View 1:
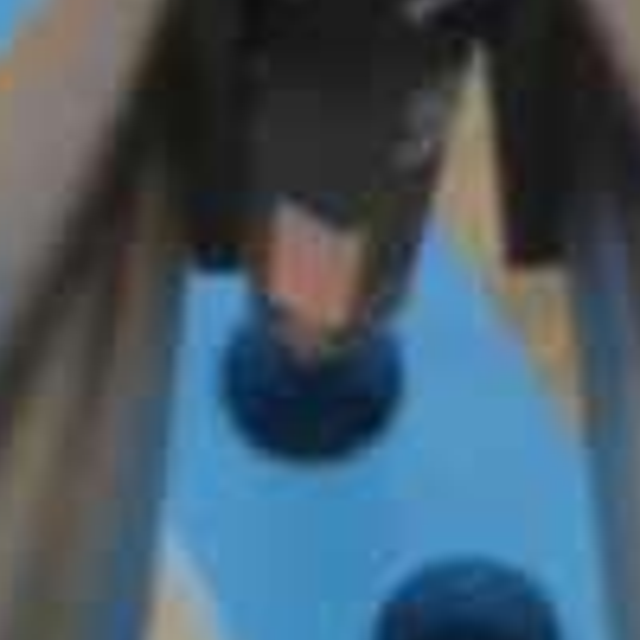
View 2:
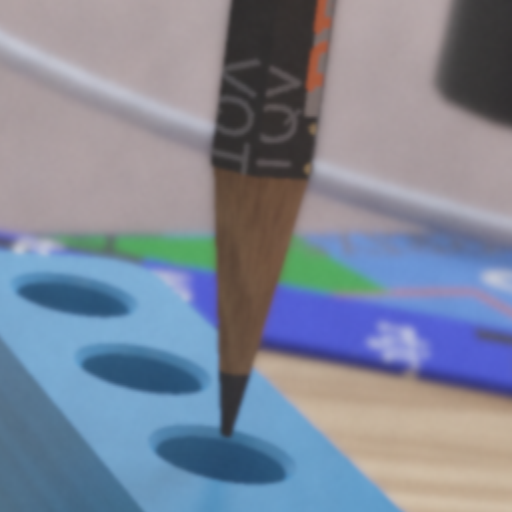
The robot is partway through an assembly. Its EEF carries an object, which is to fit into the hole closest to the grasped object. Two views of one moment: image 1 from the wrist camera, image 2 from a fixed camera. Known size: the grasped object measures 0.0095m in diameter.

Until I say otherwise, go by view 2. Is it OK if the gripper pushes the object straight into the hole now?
No. Tilt the object's top 4° right and 5° toward the camera, pivoting on its lower end. Then push it straight in.
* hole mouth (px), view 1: (311,372)
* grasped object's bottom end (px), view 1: (310,360)
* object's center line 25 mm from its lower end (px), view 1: (327,255)
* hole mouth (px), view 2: (222,453)
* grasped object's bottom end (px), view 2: (226,435)
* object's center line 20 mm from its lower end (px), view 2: (257,201)
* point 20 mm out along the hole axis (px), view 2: (269,228)
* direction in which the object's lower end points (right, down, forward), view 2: [-0.12, 0.97, 0.22]
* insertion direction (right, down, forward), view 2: [-0.18, 0.93, 0.32]
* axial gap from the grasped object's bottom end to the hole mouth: 2 mm
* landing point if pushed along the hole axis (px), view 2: (222,454)
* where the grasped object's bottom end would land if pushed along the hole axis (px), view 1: (311,368)
